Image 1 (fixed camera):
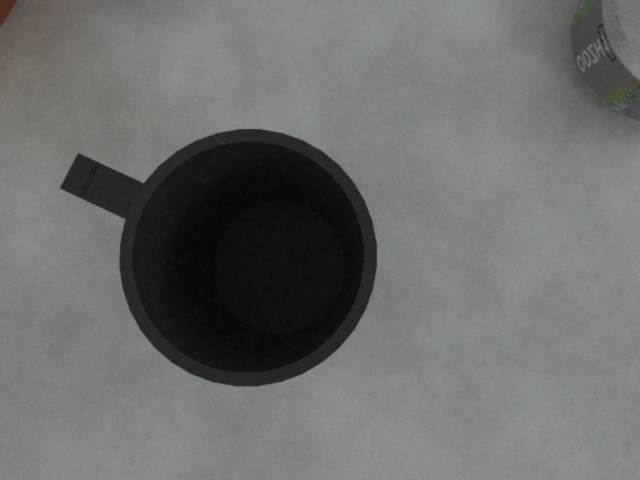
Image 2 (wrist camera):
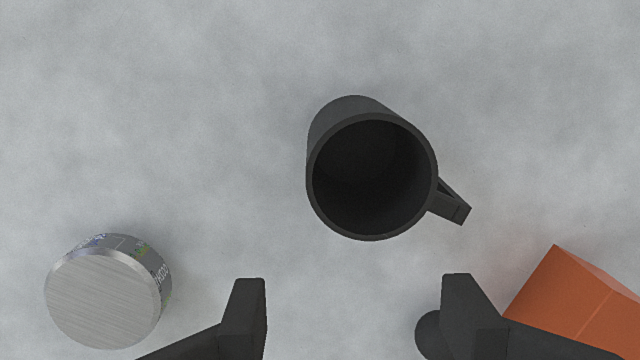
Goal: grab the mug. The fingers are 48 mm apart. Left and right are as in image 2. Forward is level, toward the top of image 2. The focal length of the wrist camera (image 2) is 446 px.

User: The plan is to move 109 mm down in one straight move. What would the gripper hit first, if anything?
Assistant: Nothing

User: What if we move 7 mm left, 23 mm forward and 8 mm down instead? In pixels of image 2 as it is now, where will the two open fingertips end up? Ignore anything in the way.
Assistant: (242, 215) and (414, 211)

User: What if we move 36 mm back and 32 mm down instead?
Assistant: (278, 346) and (408, 343)

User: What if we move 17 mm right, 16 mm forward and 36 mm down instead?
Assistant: (324, 205) and (463, 203)

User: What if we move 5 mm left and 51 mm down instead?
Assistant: (265, 233) and (389, 231)

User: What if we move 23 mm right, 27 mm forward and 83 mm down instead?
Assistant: (334, 147) and (443, 145)

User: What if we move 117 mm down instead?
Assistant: (288, 185) and (378, 183)

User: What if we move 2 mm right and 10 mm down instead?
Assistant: (275, 287) and (437, 283)
